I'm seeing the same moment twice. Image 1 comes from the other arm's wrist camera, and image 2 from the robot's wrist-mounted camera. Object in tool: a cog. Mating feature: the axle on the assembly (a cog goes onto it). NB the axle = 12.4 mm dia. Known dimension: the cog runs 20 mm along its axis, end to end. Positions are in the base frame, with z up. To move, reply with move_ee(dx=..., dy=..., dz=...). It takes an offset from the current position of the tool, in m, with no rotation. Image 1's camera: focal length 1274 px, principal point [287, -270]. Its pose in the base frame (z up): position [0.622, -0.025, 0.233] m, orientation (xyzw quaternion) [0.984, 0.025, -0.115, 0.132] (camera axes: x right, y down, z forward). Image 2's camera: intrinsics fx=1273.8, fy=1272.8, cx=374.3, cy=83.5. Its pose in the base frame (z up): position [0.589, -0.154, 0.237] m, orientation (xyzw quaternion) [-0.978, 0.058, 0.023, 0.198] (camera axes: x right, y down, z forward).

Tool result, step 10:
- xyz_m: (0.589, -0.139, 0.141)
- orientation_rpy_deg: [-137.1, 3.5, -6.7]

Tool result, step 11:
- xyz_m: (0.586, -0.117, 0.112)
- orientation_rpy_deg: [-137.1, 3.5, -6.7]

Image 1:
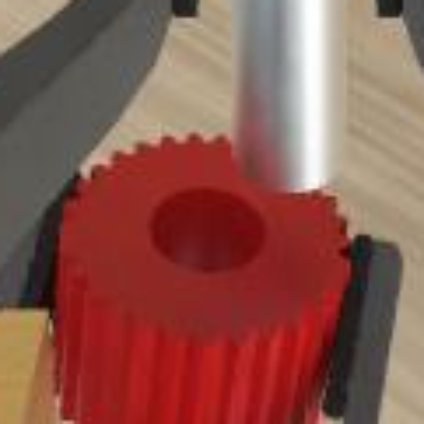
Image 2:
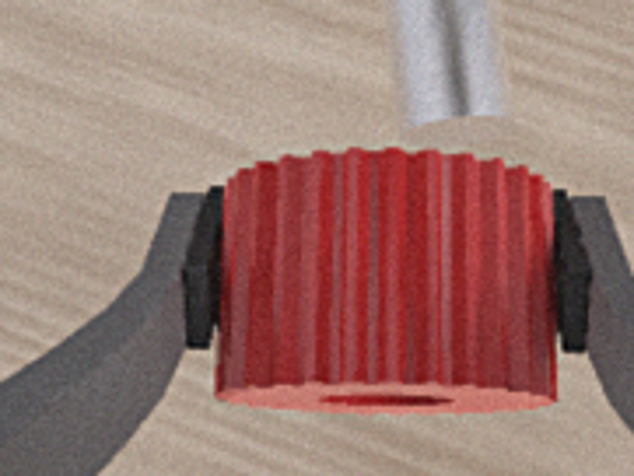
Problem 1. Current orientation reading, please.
[-137.1, 3.5, -6.7]
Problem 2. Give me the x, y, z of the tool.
(0.586, -0.117, 0.112)
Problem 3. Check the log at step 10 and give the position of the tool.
(0.589, -0.139, 0.141)
